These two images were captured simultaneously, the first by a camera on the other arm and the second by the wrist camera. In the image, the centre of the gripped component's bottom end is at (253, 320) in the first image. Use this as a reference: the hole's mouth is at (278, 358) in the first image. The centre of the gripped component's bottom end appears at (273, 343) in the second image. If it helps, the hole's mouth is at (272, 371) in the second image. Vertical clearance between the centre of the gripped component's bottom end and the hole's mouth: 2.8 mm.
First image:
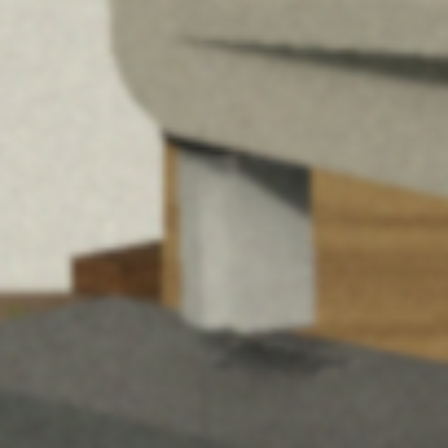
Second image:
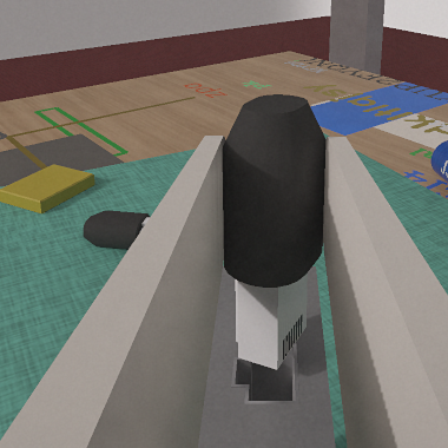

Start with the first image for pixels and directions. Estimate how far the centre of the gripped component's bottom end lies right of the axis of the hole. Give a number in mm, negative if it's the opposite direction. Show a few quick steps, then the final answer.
Tip at (253, 320), hole at (278, 358)
Gap along the axis ≈ 2.8 mm
Pushed straight in, it lands at (252, 352)
Its miss has a component of 26.0 px left
Scale that way ≈ 11.56 px/mm
Offset = 26.0 / 11.56 = 2.2 mm
=> -2.2
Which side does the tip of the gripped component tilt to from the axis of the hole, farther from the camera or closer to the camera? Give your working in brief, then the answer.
Tip at (253, 320)
10 mm back along its center line: (249, 202)
If it were straight, that would be at (253, 203)
The difference has a component of 0.7 px farther from the camera
At about 2.08 px/mm, that's 0.7 / 2.08 = 0.3 mm
Its top leans asin(0.3 / 10) = 2° that way, so its tip points closer to the camera
=> Closer
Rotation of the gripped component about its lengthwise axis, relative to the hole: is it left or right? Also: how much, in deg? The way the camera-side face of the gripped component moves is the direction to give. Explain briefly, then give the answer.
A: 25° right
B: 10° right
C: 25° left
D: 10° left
Across its tip, its midline runs from (205, 326) to (299, 314)
Matched to the hole, that would run from (217, 329) to (287, 312)
So it's rolled about 25° left
=> C
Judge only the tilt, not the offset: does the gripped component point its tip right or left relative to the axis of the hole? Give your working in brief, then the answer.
Tip at (253, 320)
10 mm back along its center line: (249, 202)
If it were straight, that would be at (253, 203)
The difference has a component of 4.3 px left
At about 11.74 px/mm, that's 4.3 / 11.74 = 0.4 mm
Its top leans asin(0.4 / 10) = 2° that way, so its tip points right
=> Right
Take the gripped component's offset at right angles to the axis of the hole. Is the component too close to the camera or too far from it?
Too far
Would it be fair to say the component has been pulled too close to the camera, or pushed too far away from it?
pushed
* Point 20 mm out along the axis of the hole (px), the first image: (281, 119)
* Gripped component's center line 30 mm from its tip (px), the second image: (275, 167)
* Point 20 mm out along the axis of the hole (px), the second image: (273, 260)
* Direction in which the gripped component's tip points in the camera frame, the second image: [-0.01, 0.96, 0.26]
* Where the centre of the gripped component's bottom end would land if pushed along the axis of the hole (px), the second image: (273, 357)
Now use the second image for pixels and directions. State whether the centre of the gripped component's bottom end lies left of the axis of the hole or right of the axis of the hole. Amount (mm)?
Right, 0.2 mm
